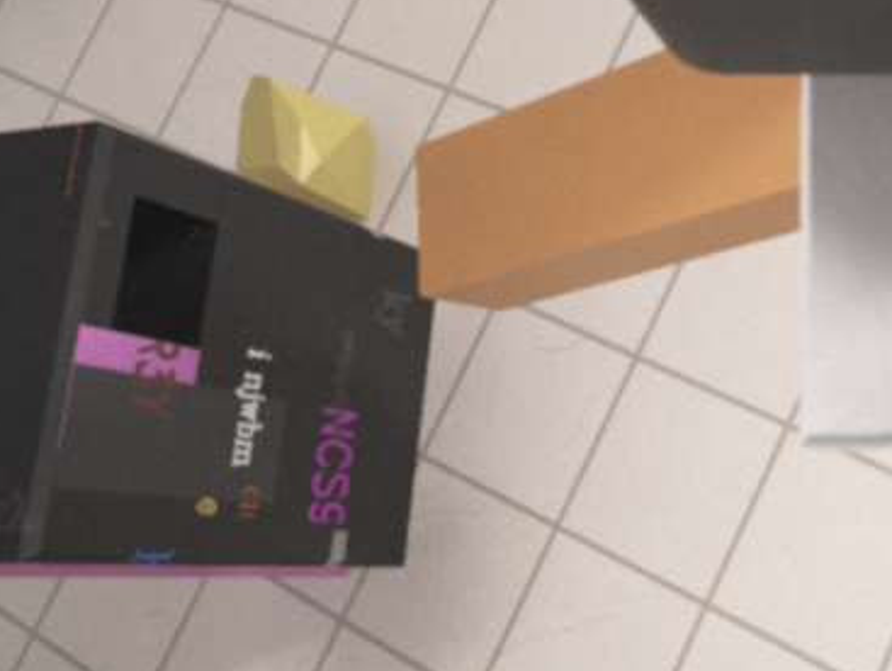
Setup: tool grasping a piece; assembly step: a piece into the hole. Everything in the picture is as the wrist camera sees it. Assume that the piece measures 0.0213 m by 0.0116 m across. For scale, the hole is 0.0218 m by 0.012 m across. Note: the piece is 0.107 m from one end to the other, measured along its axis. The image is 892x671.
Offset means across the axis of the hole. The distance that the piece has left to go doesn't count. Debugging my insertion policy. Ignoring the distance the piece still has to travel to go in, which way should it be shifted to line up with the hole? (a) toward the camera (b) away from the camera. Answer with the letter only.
b
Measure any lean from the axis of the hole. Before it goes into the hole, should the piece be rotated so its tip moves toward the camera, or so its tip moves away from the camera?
It should be rotated so its tip moves toward the camera.
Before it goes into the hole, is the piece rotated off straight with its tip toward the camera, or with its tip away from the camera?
It's rotated with its tip away from the camera.
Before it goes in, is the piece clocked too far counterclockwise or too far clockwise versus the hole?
counterclockwise
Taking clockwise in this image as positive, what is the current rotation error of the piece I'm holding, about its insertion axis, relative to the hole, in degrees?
-4.8°
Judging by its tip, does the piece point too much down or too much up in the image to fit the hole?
down
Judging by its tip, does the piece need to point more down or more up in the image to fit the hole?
up
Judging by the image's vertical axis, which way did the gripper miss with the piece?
Up
